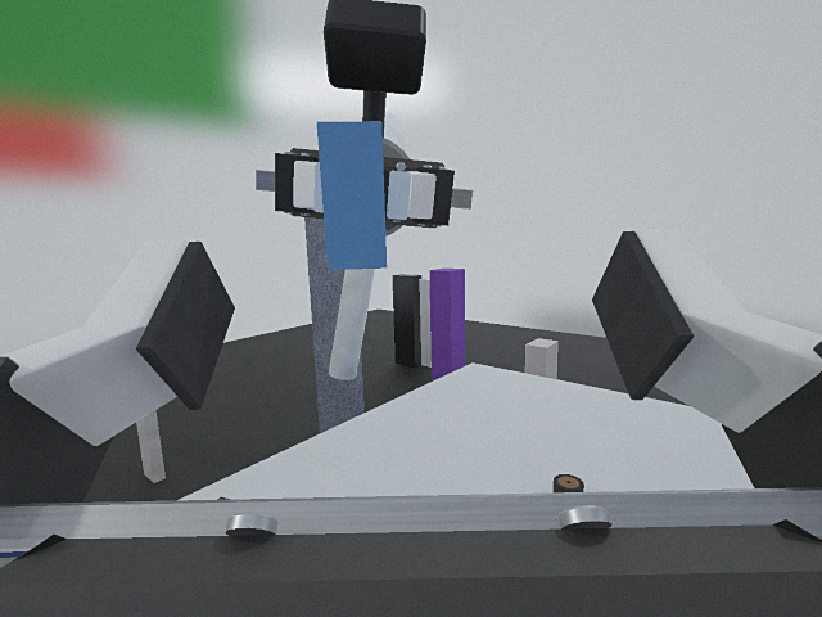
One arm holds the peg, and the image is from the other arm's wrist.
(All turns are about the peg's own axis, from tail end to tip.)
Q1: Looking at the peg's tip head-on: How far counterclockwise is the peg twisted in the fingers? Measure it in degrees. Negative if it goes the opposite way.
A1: 6
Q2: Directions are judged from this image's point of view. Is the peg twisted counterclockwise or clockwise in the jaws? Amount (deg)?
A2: Counterclockwise, 6°
